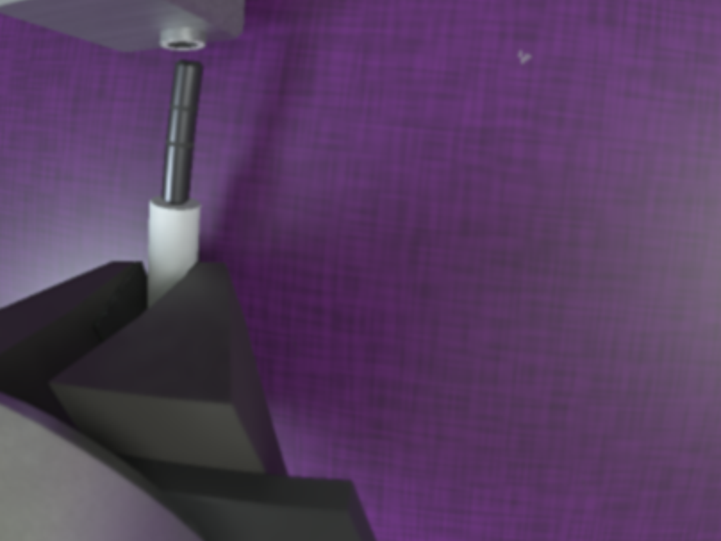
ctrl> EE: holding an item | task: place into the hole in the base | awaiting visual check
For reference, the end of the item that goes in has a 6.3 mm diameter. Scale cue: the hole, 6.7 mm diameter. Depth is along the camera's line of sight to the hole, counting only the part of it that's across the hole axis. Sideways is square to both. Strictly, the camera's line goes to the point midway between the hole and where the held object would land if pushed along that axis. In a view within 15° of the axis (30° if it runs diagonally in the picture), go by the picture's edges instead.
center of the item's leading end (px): (190, 60)
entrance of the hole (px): (182, 44)
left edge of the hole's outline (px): (166, 44)
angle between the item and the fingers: 72 degrees
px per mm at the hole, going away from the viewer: 1.1
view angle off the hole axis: 78 degrees
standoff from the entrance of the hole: 2.5 mm
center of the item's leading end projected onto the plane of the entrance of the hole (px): (190, 48)
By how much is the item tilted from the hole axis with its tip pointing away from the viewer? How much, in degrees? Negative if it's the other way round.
-15
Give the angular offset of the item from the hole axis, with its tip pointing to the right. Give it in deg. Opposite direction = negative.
6
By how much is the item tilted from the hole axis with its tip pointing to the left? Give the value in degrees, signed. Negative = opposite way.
-6
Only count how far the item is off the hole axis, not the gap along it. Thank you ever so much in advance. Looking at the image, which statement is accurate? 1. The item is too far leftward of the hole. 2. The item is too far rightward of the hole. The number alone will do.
2
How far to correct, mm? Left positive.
1.7 mm
